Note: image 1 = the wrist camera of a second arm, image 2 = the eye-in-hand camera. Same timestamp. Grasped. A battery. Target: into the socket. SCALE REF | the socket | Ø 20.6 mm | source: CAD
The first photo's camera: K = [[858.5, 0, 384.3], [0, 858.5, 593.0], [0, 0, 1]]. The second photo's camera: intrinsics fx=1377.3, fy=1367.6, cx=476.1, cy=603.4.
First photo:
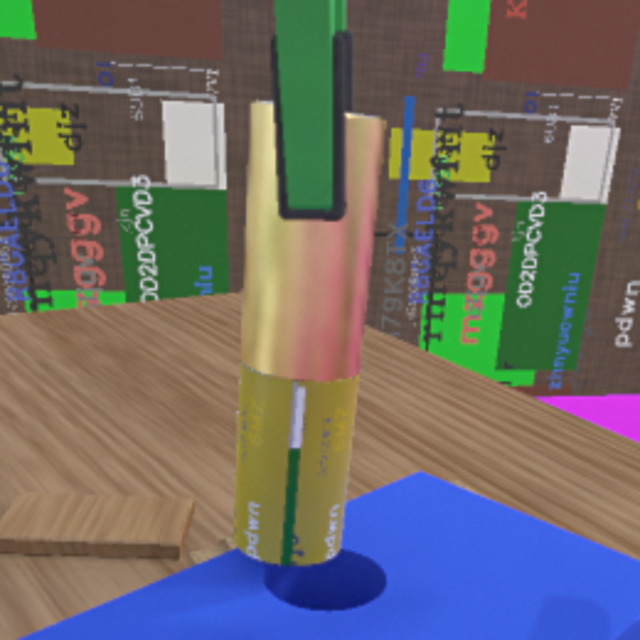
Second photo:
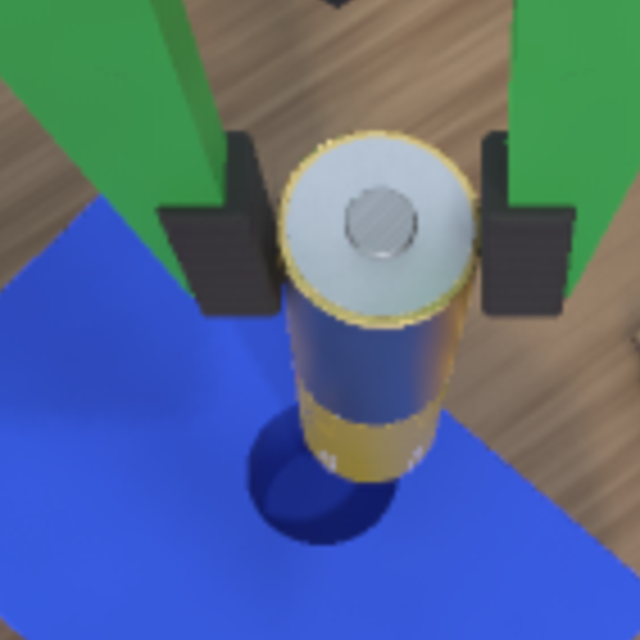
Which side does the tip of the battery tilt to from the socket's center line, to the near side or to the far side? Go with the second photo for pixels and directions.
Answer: Far side
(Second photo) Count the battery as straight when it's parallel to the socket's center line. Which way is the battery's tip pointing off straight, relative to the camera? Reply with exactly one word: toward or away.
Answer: away
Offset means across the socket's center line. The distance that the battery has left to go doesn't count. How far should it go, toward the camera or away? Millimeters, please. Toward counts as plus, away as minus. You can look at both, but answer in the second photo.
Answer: +5.7 mm
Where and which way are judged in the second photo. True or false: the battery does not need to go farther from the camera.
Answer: True
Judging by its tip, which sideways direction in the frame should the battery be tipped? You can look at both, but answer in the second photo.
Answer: Right
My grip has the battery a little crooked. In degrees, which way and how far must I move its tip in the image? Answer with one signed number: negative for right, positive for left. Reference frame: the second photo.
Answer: -2°
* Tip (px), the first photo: (287, 542)
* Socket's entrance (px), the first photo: (325, 577)
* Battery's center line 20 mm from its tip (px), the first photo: (295, 430)
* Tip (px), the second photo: (369, 417)
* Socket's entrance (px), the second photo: (322, 471)
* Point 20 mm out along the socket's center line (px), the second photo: (311, 426)
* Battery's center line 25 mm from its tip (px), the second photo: (372, 361)
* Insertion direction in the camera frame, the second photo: [-0.04, 0.18, 0.98]
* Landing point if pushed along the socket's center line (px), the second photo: (370, 423)
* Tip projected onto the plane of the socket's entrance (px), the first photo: (287, 556)
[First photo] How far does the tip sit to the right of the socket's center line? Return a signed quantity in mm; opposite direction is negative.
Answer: -6.5
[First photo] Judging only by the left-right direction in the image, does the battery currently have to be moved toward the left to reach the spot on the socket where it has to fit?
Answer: No
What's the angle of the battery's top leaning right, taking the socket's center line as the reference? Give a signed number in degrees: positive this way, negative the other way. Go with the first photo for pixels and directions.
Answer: 3
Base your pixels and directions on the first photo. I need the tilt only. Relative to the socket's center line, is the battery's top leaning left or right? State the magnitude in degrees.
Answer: 3 deg right
